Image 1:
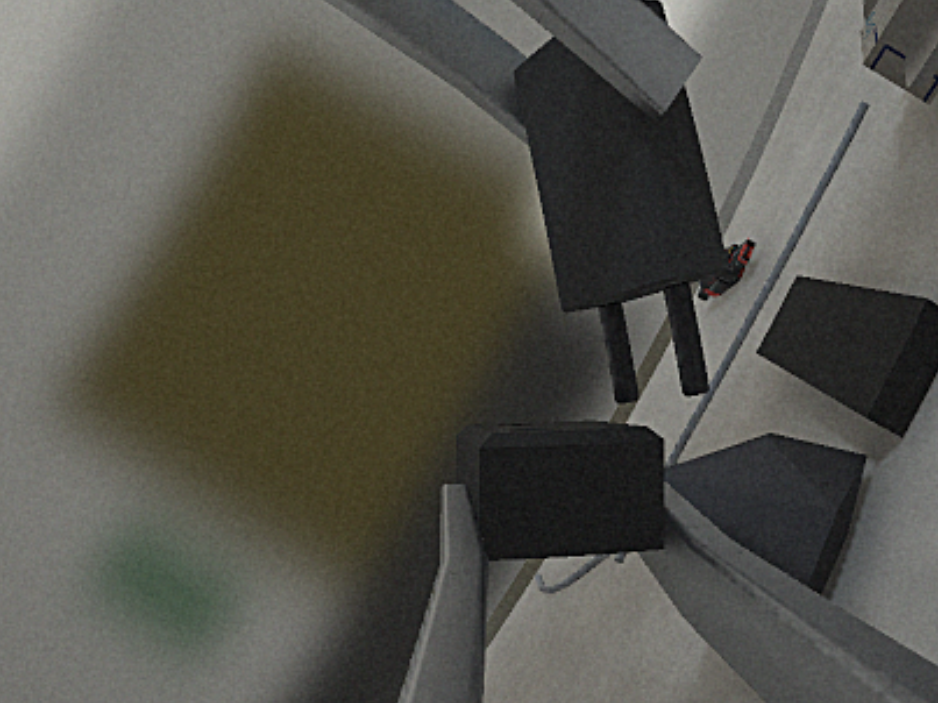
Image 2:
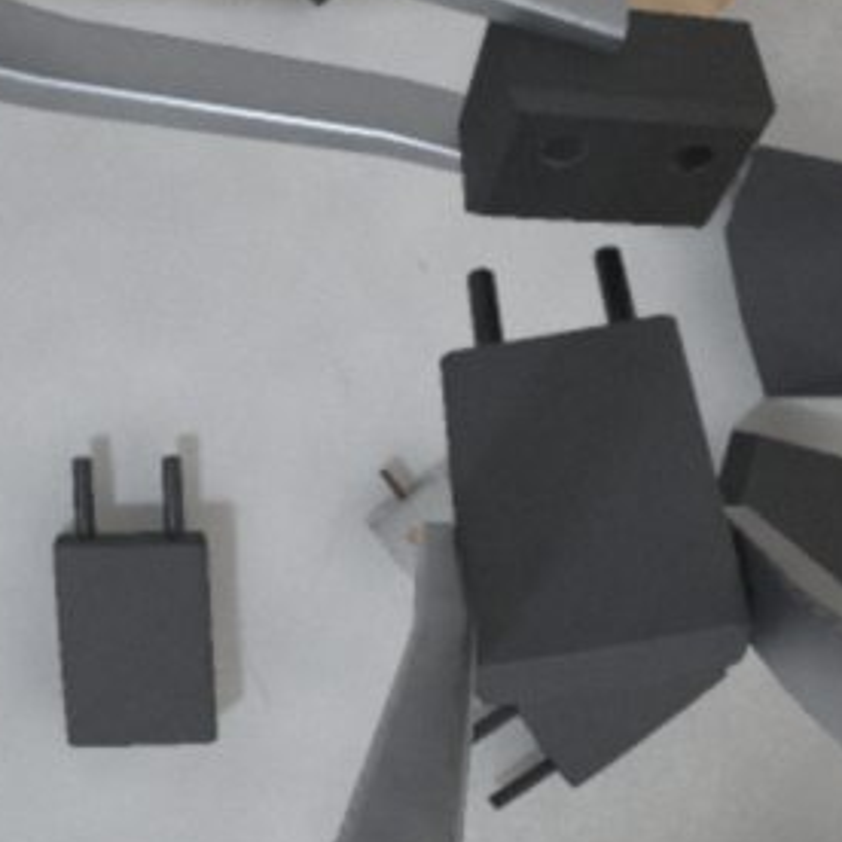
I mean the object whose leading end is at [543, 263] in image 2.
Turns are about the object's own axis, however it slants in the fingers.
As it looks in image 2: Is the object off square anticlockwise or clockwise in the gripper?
Anticlockwise
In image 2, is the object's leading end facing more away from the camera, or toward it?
Away
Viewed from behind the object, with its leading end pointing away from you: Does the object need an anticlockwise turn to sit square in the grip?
No
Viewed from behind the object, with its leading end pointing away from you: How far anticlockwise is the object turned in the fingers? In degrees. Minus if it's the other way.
12.0
